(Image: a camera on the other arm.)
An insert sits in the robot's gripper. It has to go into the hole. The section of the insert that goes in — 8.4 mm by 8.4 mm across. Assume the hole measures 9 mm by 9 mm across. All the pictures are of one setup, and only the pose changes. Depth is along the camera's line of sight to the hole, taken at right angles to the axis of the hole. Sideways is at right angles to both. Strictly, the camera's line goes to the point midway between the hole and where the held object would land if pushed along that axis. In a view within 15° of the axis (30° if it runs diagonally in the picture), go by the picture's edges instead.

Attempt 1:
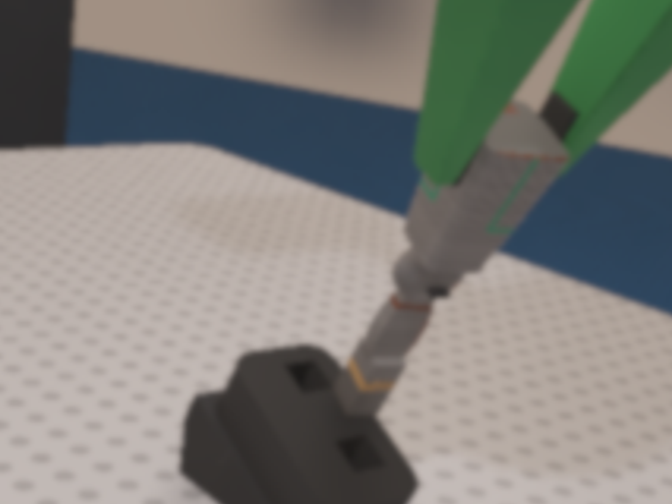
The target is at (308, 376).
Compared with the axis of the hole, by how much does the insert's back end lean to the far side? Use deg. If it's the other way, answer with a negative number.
0

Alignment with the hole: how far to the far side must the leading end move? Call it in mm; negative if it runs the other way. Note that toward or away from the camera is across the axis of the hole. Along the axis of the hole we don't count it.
1.0

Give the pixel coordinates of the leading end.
(355, 402)

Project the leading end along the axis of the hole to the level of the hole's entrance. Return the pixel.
(353, 404)

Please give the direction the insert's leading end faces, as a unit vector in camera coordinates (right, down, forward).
[-0.36, 0.74, 0.56]

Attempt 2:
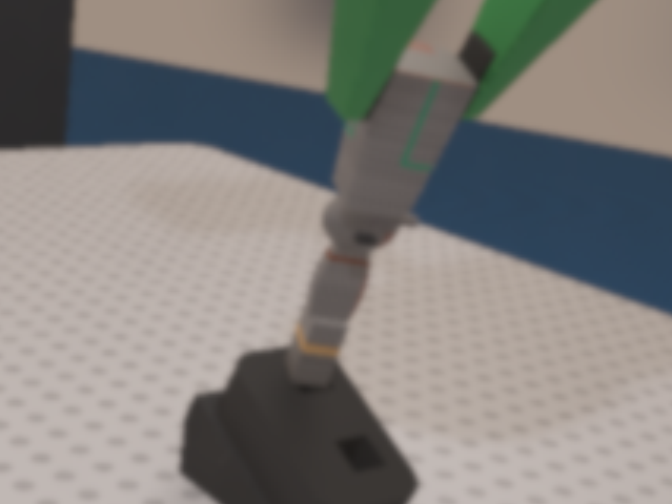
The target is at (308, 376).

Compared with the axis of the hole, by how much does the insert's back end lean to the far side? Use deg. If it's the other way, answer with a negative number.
7

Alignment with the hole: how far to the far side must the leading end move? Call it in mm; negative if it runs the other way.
2.5

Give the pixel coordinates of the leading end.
(305, 374)

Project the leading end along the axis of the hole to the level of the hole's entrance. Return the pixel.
(301, 380)

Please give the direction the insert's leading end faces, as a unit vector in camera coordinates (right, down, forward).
[-0.29, 0.84, 0.46]

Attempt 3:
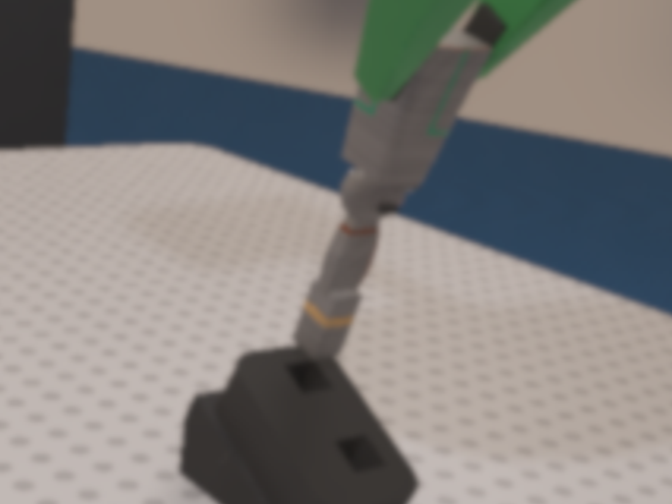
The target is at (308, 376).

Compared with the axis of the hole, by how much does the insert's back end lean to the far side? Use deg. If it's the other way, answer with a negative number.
10

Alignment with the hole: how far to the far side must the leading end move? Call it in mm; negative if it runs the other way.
-5.0

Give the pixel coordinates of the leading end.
(315, 347)

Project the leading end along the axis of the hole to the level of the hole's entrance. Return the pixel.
(308, 360)

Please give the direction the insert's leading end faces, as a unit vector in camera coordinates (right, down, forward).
[-0.30, 0.86, 0.40]

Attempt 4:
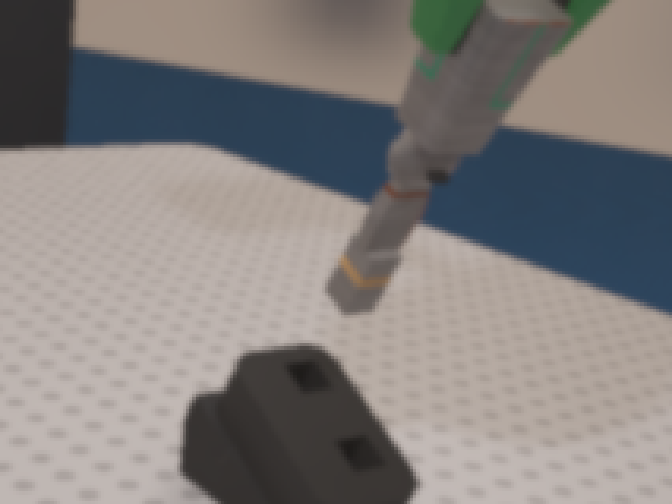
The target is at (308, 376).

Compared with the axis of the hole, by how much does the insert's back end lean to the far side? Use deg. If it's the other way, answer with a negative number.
0

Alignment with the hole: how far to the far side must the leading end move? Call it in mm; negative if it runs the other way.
0.0

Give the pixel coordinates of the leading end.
(348, 301)

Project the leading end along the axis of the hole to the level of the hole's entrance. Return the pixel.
(308, 376)

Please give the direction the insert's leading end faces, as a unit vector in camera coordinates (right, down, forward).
[-0.36, 0.74, 0.56]

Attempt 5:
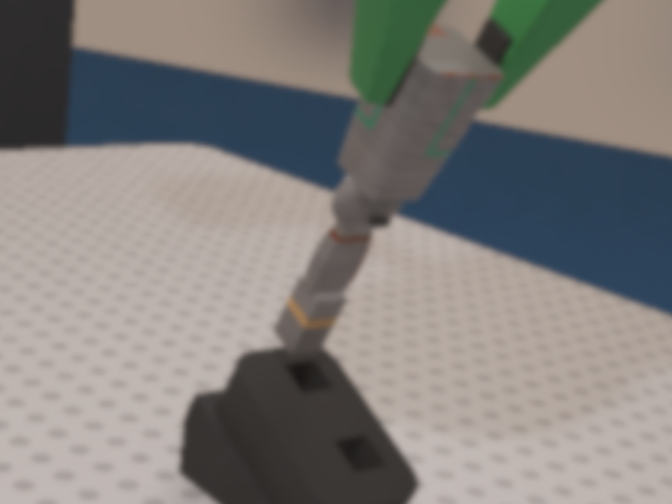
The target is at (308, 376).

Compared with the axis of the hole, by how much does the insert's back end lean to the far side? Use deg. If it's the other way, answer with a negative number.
3

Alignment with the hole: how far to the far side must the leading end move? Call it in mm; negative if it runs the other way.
-0.9

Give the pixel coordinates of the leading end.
(295, 342)

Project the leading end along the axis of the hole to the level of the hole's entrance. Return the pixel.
(286, 361)

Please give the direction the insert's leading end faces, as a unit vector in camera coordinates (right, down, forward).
[-0.37, 0.77, 0.52]
